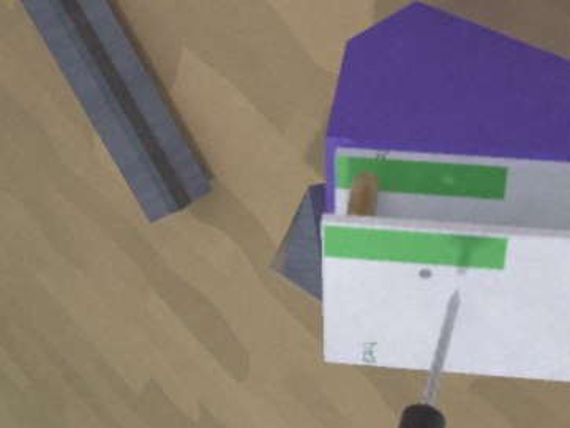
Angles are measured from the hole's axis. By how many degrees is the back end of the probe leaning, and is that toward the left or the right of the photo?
8°, toward the left.
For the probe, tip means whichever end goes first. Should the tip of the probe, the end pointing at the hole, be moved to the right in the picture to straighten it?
No
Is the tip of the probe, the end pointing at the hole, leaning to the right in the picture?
Yes
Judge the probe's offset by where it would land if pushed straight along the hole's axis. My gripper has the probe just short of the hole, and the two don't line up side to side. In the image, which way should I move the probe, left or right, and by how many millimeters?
Left, 5 mm
